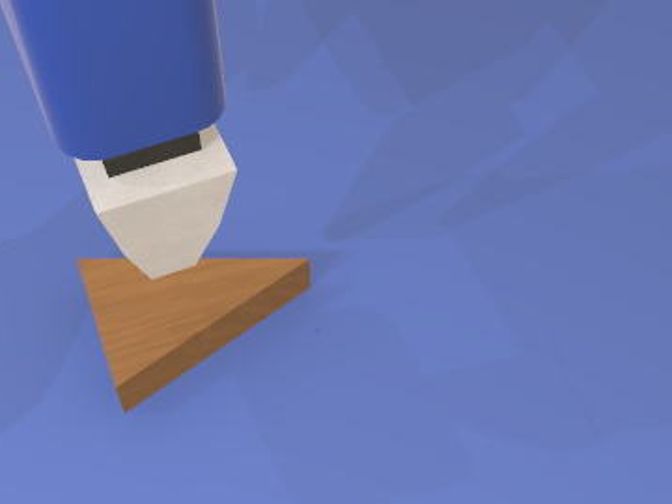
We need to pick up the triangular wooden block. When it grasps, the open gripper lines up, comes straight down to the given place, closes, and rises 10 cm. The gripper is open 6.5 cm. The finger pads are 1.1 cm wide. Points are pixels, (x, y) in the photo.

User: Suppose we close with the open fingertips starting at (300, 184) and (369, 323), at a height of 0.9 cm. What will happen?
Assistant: The fingers miss it, and close on air.
